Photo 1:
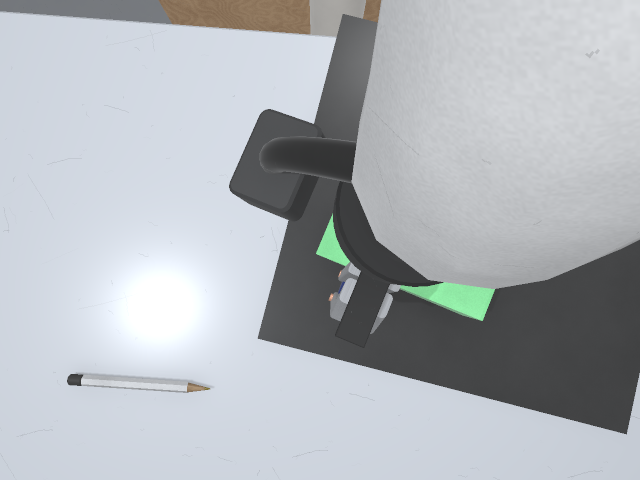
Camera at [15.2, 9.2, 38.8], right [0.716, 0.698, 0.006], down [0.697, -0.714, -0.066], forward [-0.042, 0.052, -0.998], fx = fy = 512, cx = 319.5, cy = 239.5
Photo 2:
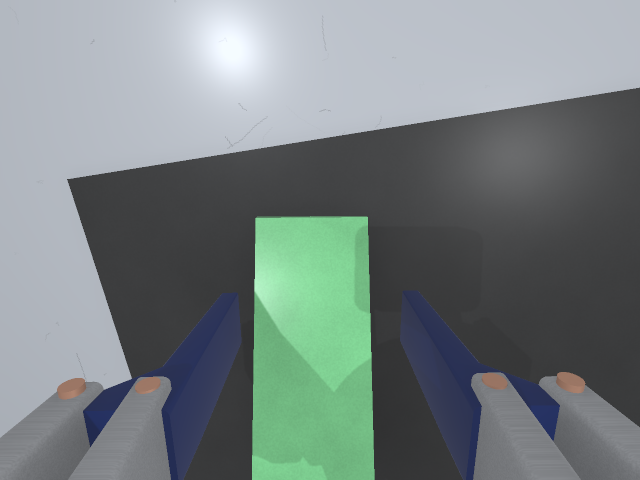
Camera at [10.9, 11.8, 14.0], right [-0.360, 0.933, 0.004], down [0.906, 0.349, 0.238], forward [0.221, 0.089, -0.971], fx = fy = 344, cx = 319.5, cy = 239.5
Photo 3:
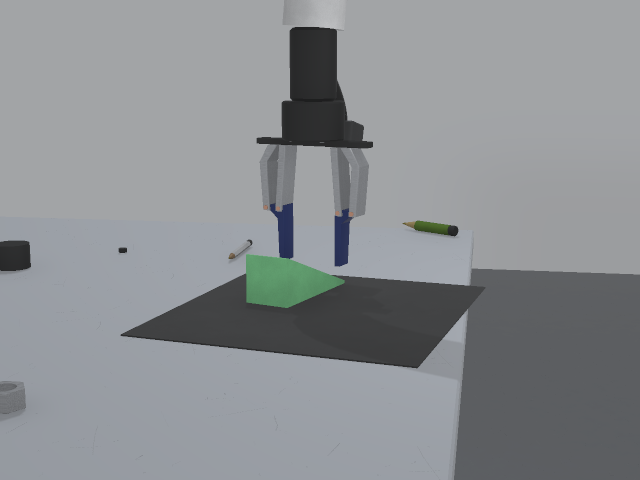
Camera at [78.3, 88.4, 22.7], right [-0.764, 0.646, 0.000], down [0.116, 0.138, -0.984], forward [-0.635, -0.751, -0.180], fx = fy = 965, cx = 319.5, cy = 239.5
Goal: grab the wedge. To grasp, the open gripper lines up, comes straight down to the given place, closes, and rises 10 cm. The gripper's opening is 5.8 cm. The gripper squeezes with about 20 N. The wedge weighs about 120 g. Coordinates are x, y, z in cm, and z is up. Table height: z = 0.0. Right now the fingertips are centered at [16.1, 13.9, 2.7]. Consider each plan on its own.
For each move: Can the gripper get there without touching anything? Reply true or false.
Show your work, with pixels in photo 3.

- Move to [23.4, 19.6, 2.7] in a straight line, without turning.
Path of the gripper's tip: [313, 261] to [293, 281]
Height above the table: 2.7 cm to 2.7 cm
After 2.2 cm, a finger hits the wedge at [276, 264].
Answer: false

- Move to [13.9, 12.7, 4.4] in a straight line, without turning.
Path of the gripper's tip: [313, 261] to [322, 241]
Height above the table: 2.7 cm to 4.4 cm
Nothing is in the way.
Answer: true

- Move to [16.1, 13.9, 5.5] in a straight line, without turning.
Path of the gripper's tip: [313, 261] to [313, 235]
Height above the table: 2.7 cm to 5.5 cm
Nothing is in the way.
Answer: true

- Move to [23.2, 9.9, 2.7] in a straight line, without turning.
Path of the gripper's tip: [313, 261] to [234, 264]
Height above the table: 2.7 cm to 2.7 cm
After 3.4 cm, a finger hits the wedge at [301, 267].
Answer: false

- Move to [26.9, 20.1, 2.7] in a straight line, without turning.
Path of the gripper's tip: [313, 261] to [266, 287]
Height above the table: 2.7 cm to 2.7 cm
After 2.2 cm, a finger hits the wedge at [275, 264].
Answer: false
